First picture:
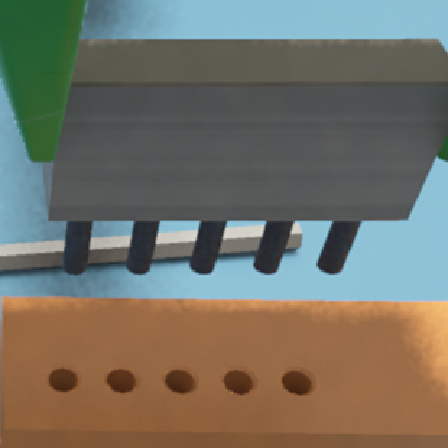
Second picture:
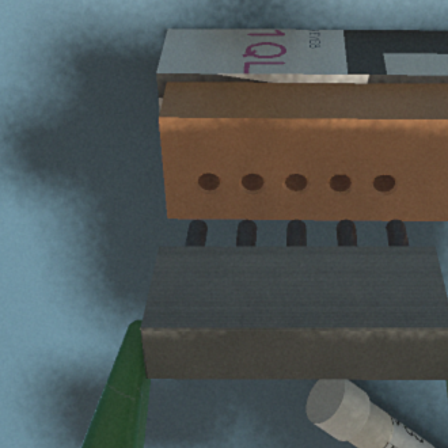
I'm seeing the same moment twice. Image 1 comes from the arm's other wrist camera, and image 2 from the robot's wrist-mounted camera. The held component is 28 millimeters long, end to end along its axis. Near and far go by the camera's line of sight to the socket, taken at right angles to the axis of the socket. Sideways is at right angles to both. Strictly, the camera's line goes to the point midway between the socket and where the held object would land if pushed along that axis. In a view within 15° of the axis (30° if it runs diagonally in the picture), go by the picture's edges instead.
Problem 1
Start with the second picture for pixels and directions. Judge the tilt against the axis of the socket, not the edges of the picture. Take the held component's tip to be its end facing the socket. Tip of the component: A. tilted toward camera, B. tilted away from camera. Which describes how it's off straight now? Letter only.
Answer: B
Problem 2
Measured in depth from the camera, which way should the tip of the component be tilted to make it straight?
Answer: Toward the camera
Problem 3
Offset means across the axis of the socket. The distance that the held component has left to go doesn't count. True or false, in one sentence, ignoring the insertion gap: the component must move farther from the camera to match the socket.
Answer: True, it must move farther from the camera.
